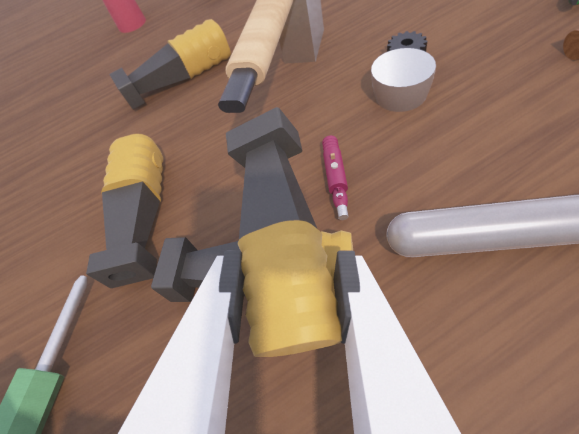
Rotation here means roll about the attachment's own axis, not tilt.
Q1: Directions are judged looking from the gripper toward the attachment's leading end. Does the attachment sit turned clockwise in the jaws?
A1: no
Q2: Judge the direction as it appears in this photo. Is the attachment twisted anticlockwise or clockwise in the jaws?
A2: anticlockwise
